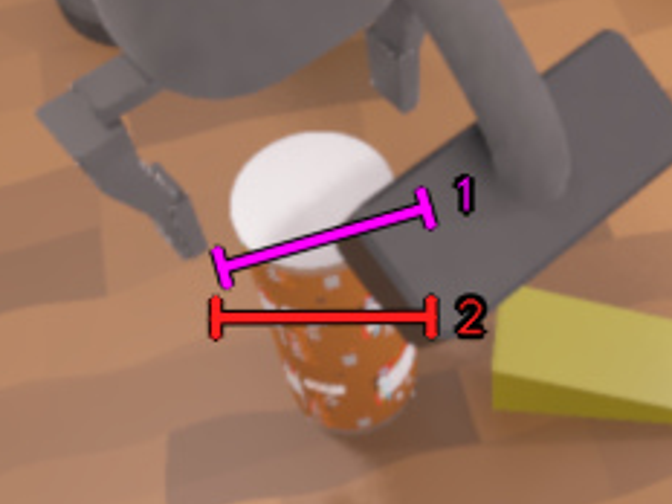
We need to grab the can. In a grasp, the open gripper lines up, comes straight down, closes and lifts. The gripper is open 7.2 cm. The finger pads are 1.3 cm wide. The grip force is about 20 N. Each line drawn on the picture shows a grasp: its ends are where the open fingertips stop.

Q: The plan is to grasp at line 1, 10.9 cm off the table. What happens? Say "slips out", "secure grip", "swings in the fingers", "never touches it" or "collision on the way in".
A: secure grip
